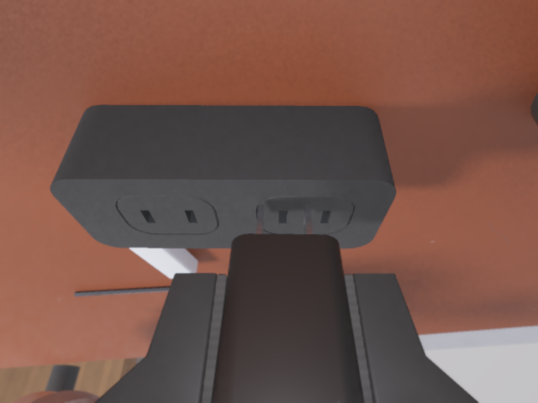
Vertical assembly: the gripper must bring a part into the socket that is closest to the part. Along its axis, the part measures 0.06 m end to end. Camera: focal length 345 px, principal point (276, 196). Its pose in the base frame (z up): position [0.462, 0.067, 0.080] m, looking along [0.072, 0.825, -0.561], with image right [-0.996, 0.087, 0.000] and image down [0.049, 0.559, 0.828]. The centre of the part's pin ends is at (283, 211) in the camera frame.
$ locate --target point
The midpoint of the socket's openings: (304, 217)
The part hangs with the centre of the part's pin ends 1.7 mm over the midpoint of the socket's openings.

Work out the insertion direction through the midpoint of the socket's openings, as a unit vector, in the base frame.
[0.00, 0.00, -1.00]
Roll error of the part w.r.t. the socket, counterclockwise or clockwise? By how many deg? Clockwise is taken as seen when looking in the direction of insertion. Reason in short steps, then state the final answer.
Across its tip, its midline runs from (258, 211) to (309, 211)
Matched to the socket, that would run from (258, 211) to (309, 211)
So it's rolled about 0°
So: 0°
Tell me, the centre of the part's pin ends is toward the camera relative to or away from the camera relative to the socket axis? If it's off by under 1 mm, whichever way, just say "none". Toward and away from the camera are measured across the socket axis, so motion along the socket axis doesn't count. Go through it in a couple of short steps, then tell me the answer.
Tip at (283, 211), socket at (304, 217)
Gap along the axis ≈ 1.7 mm
Pushed straight in, it lands at (283, 206)
Its miss has a component of 11.4 px toward the camera
Scale that way ≈ 1.81 px/mm
Offset = 11.4 / 1.81 = 6.3 mm
So: toward
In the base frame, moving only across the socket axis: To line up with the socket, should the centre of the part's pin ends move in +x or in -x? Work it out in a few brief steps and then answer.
Move right ≈ 5.8 mm, along [-1.00, 0.03, 0.00]
Move away from the camera ≈ 6.3 mm, along [0.03, 1.00, 0.00]
x: 5.8 × -1.0 + 6.3 × 0.03 = -5.6 mm
So: -x
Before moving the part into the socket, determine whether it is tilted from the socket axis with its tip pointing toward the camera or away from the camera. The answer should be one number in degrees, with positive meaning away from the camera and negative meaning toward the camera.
+13
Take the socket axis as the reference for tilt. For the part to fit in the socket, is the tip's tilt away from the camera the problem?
Yes
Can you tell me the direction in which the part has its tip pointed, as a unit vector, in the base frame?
[0.01, 0.22, -0.98]
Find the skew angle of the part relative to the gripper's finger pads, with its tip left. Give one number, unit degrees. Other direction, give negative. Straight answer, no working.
-1
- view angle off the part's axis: 46°
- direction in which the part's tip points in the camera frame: [0.01, -0.68, 0.73]
